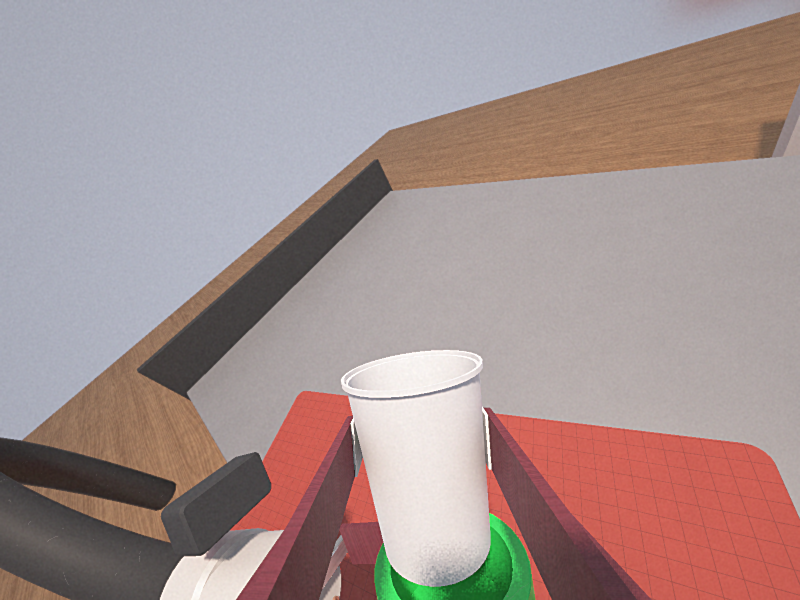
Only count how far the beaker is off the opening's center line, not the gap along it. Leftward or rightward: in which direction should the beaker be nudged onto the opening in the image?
Rightward
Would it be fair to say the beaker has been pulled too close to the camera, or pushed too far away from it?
pushed
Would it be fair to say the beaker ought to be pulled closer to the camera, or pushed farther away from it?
pulled
